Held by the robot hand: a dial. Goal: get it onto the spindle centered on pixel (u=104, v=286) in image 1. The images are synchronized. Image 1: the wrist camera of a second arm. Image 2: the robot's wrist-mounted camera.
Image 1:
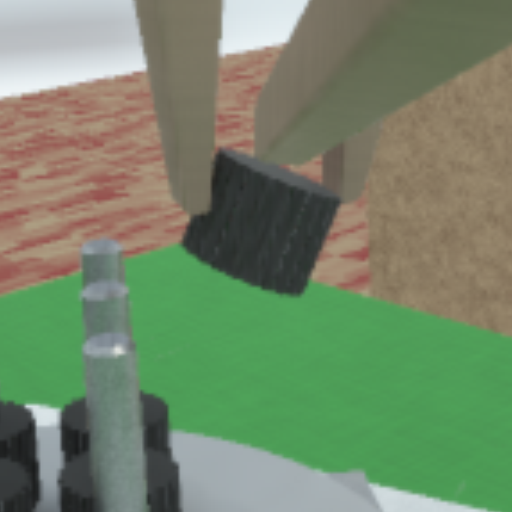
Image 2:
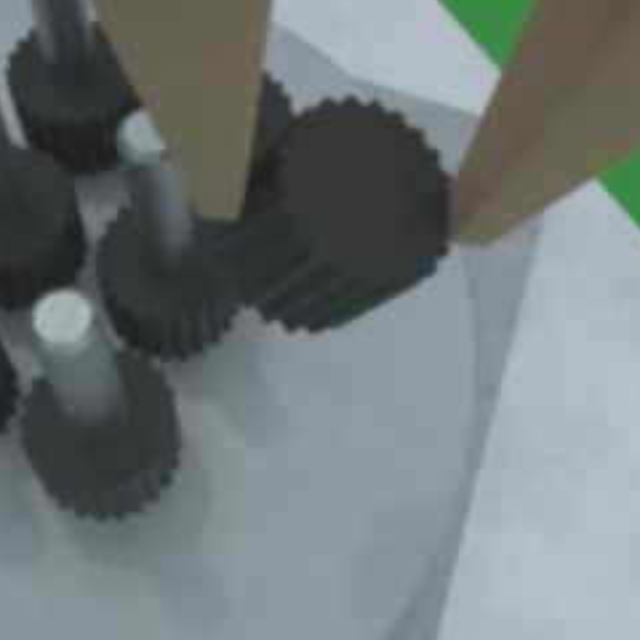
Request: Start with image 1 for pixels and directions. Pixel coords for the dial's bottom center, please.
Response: (241, 268)

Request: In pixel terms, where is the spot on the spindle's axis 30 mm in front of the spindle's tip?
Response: (92, 126)

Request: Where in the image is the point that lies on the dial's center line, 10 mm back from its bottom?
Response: (263, 215)

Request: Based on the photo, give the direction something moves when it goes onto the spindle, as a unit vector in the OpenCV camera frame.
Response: [0.07, 0.98, 0.19]

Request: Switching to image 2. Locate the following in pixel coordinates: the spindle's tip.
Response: (150, 131)

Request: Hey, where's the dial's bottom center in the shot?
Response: (296, 243)

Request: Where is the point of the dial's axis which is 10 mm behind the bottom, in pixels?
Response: (336, 215)

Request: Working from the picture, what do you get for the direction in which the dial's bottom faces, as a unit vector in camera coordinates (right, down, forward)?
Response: [-0.51, 0.34, 0.79]

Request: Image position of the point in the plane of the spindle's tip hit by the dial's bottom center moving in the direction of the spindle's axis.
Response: (295, 262)

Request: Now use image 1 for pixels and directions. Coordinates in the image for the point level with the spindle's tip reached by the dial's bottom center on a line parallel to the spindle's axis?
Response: (243, 297)

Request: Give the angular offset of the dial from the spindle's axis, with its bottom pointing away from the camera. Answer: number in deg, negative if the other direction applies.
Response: -5

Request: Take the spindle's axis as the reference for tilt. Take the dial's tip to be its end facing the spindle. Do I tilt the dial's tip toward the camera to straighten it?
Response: No.

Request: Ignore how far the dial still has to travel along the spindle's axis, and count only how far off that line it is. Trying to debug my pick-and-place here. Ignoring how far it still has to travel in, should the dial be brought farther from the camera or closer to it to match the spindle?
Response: Farther

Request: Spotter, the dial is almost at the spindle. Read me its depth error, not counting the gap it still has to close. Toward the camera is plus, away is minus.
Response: +11 mm

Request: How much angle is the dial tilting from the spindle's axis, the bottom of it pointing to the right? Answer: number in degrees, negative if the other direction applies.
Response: -25

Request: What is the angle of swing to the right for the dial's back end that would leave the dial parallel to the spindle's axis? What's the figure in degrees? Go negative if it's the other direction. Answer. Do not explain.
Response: -25

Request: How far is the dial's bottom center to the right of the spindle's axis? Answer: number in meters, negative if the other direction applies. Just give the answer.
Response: +0.025

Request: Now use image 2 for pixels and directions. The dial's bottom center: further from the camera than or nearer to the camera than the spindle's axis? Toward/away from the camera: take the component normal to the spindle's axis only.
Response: Nearer

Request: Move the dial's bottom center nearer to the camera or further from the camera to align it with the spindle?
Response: Further

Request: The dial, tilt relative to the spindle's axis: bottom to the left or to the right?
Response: Left

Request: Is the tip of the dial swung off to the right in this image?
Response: No.
